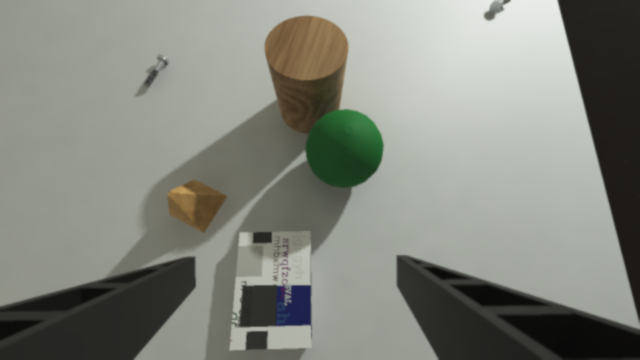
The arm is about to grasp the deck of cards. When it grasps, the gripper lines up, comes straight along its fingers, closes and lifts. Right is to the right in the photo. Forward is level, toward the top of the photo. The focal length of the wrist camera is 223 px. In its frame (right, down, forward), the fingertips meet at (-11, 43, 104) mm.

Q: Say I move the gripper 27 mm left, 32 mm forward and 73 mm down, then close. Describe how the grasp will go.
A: The fingers miss it, and close on air.

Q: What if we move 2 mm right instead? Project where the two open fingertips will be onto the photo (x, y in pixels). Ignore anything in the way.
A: (199, 271) and (400, 270)

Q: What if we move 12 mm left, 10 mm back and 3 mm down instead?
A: (169, 294) and (371, 292)

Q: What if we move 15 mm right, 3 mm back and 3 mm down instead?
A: (228, 279) and (426, 277)
